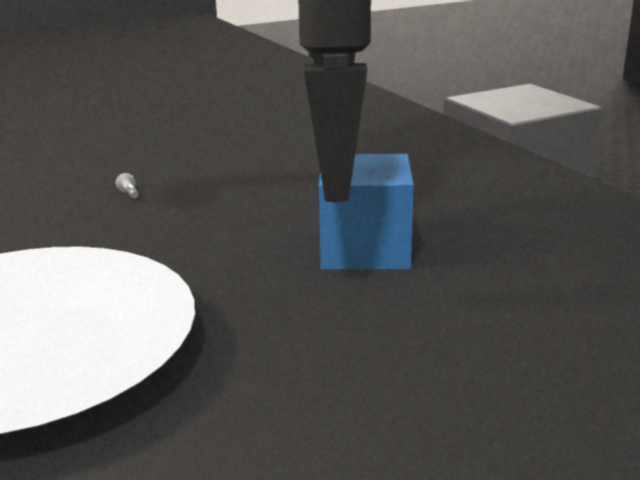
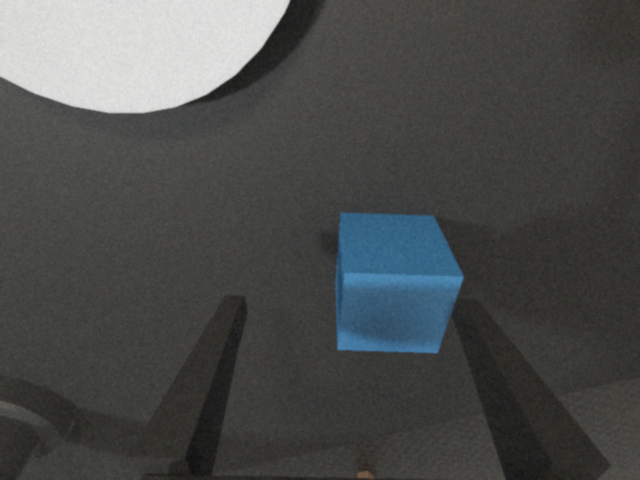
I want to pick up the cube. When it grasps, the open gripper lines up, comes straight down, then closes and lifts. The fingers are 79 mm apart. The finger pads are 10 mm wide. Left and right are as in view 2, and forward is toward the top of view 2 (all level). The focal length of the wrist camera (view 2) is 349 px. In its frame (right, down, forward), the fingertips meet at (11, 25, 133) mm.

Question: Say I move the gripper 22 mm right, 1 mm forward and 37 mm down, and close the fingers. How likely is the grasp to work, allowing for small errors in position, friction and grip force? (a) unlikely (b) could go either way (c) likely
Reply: c

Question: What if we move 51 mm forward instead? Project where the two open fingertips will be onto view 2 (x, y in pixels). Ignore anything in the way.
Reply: (226, 182) and (490, 184)

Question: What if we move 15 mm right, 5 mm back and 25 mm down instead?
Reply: (291, 272) and (468, 274)

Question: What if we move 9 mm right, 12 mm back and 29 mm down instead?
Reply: (280, 278) and (448, 280)

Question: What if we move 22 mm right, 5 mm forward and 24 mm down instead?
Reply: (306, 255) and (490, 257)
